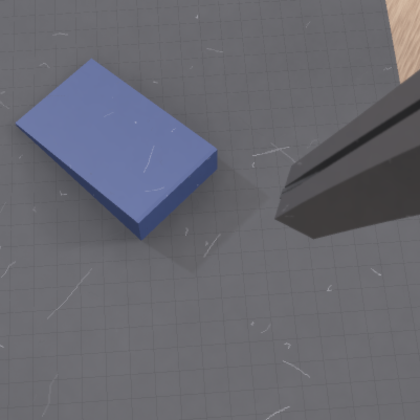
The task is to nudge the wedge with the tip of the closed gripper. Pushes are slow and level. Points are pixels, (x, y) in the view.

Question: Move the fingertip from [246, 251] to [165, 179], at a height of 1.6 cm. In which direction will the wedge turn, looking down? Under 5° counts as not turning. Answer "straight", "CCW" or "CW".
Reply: straight
